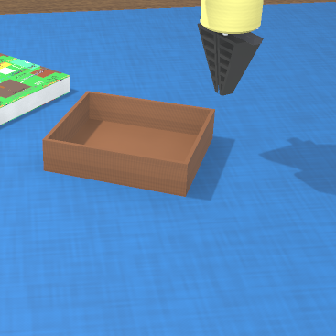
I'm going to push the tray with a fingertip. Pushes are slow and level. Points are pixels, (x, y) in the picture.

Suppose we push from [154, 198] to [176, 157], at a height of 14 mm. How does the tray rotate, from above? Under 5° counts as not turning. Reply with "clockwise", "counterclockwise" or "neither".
counterclockwise

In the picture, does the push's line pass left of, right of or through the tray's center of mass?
Right of it

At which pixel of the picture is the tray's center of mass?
[131, 144]

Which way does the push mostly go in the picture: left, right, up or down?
up
